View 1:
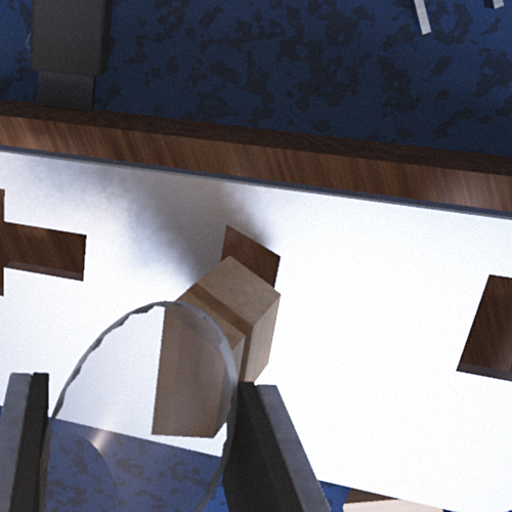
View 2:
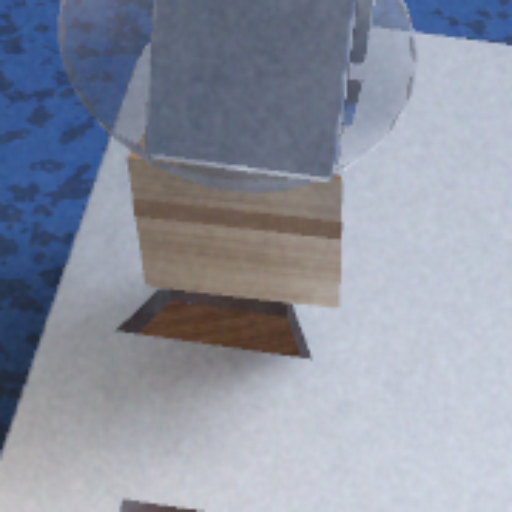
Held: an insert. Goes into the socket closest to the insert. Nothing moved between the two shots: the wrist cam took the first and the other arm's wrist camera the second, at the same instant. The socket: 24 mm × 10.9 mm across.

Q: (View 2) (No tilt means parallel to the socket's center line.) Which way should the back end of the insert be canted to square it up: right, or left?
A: It should be canted right.
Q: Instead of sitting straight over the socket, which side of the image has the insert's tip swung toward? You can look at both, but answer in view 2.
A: Right
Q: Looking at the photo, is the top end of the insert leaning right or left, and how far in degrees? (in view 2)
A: Left, 3.4°
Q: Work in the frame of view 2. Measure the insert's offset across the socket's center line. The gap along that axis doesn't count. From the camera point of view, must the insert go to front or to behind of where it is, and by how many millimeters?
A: To front, 0.9 mm
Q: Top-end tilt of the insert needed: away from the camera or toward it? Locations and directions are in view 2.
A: The top end needs tilting 18.3° away from the camera.
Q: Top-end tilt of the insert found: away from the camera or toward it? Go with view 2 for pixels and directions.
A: The top end is tilted 18.3° toward the camera.
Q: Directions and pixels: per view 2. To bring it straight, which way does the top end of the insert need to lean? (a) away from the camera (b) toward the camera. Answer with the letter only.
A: a
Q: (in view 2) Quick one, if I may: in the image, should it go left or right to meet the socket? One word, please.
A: left
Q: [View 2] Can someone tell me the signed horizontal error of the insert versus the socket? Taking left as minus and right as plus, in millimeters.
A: +3.0 mm
